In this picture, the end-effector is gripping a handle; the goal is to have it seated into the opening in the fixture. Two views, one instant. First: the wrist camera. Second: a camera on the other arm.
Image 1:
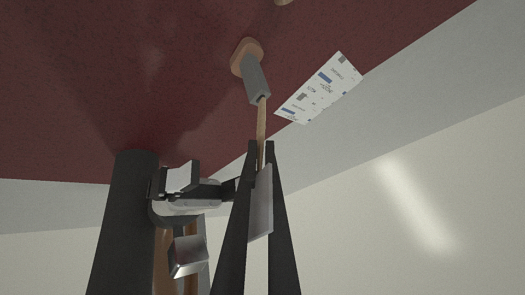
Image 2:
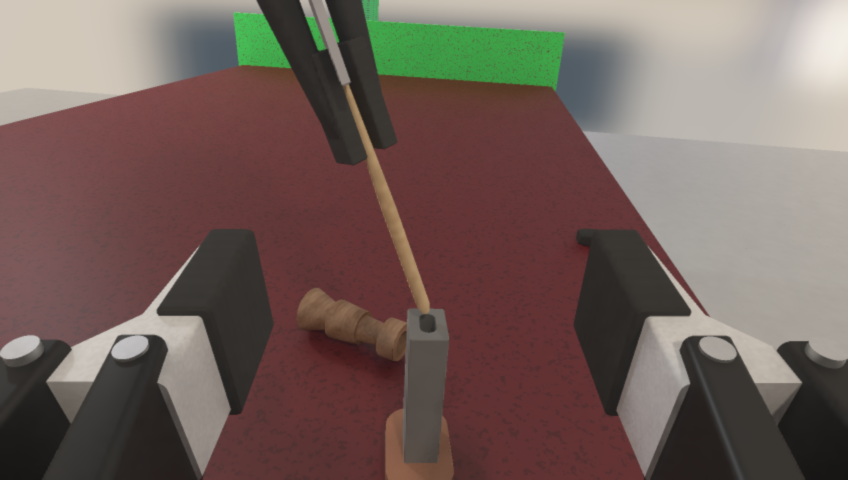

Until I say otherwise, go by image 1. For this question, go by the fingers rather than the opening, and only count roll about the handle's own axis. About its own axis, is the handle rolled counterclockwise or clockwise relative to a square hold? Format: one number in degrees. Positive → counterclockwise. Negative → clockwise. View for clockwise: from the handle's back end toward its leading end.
-26.8
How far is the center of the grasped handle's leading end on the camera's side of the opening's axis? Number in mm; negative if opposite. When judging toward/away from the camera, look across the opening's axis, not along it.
3
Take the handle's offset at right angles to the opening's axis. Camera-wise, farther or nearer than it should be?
Nearer
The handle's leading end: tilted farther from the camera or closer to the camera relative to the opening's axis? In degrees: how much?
15.5° farther
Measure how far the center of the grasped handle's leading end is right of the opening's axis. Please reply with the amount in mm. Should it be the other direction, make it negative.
1
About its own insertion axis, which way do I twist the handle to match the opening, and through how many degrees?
Clockwise, through 9.4 degrees.
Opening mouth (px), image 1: (260, 98)
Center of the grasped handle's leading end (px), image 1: (262, 99)
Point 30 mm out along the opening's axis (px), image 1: (267, 121)
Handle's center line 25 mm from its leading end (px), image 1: (261, 115)
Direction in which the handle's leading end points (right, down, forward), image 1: [0.02, -0.75, 0.66]
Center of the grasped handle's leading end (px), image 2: (424, 309)
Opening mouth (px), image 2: (427, 323)
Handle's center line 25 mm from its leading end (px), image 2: (404, 254)
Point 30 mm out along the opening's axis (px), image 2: (432, 252)
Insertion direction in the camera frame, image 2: [-0.05, 0.90, 0.44]
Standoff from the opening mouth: 4 mm
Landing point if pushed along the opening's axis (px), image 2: (423, 318)
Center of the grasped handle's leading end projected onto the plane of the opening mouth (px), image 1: (261, 96)
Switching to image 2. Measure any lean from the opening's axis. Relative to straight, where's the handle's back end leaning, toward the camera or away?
It's leaning toward the camera.
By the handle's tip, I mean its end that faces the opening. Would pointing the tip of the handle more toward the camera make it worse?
No
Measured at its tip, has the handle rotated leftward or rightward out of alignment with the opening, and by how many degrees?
Rightward, 19.3°
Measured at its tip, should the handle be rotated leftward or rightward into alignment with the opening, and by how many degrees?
Leftward, 19.3°
